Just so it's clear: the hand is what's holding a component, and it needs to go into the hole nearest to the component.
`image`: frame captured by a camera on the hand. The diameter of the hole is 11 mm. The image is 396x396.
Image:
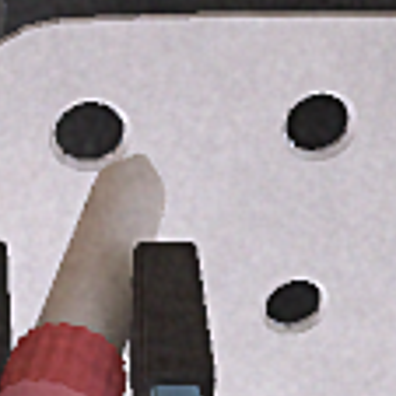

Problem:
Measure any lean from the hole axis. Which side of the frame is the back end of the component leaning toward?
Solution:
Left
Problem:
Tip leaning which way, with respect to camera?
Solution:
Away from the camera.
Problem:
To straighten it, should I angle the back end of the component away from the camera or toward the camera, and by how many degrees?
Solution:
Away from the camera, 4 degrees
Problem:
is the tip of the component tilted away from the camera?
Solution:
yes
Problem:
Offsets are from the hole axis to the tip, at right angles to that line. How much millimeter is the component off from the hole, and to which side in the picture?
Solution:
7 mm to the right
